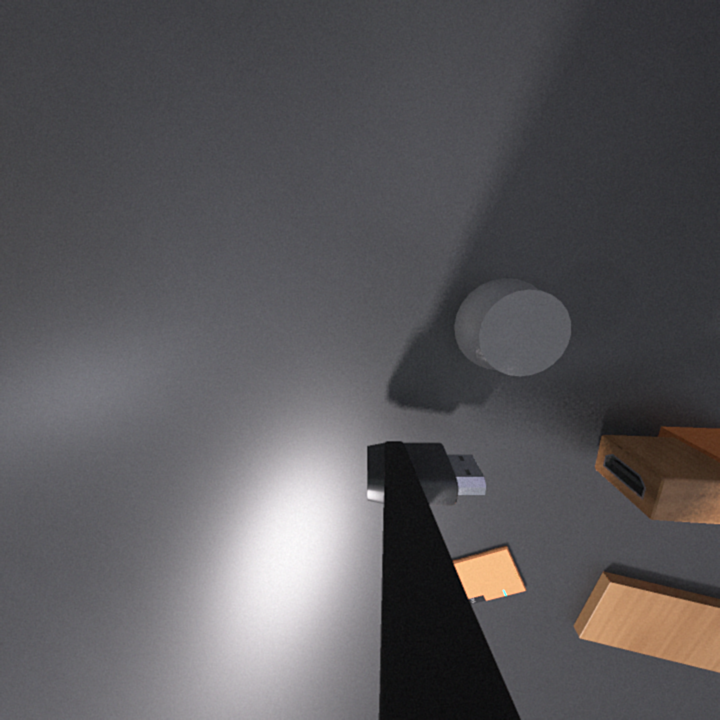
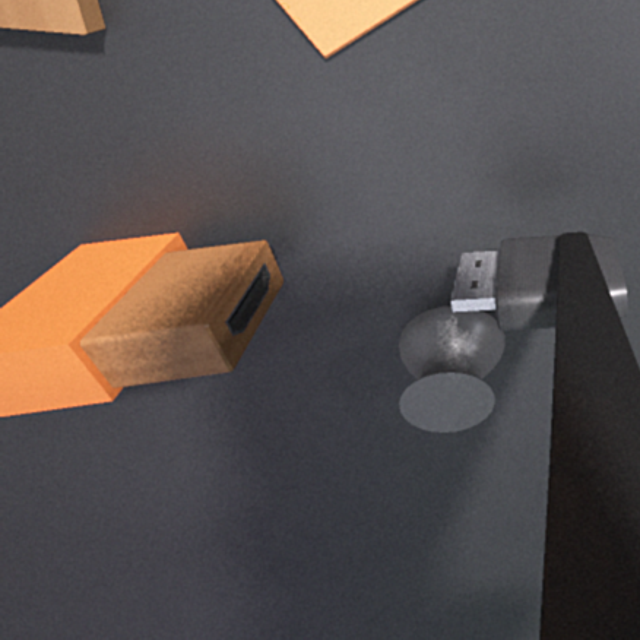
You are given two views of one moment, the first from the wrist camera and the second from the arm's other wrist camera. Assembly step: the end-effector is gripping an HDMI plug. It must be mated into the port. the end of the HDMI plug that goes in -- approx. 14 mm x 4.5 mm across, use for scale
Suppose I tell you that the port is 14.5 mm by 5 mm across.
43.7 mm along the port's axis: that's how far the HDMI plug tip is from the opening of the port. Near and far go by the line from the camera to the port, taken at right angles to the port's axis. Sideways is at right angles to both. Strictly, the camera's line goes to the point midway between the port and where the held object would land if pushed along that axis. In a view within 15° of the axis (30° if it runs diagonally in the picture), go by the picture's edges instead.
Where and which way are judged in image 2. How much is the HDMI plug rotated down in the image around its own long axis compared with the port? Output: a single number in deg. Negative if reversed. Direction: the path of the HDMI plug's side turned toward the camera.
-5

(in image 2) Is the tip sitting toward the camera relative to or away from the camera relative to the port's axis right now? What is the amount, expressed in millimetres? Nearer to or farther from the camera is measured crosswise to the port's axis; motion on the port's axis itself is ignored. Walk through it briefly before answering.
Image 2: tip at [457, 283], port at [251, 300]
Image 1: tip at [477, 471], port at [623, 472]
Let g be the gap along the axis, d the offset away from image 2's camera, and s the offset downward in image 2
s ≈ 2.1 mm
In image 2 it looks 36.4 mm out along the axis: 0.86 g + 0.51 d - 0.01 s = 36.4
In image 1 it looks 1.7 mm across the axis (down is positive): -0.98 d - 0.18 s = 1.7
Solving: g = 43.6 mm, d = -2.1 mm
Final answer: toward, 2.1 mm

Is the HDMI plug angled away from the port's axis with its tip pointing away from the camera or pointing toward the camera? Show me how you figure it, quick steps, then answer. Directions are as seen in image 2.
If it were straight, the HDMI plug would be seen about 81° from end-on
It's seen about 78° from end-on
Its tail end leans 81 - 78 = 3° toward the camera, so its tip points away from the camera
Final answer: away

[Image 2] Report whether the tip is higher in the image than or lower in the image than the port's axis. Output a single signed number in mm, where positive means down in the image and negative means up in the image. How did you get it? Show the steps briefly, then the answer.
Tip at [457, 283], port at [251, 300]
Gap along the axis ≈ 43.7 mm
Pushed straight in, it lands at [244, 312]
Its miss has a component of 11.2 px down in the image
Scale that way ≈ 5.29 px/mm
Offset = 11.2 / 5.29 = 2.1 mm
Final answer: 2.1
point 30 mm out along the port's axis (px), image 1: [520, 467]
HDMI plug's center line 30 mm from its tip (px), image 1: [379, 471]
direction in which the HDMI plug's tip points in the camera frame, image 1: [1.00, 0.00, 0.00]
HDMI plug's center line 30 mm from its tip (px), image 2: [600, 275]
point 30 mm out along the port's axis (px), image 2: [394, 281]
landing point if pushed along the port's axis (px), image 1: [631, 479]
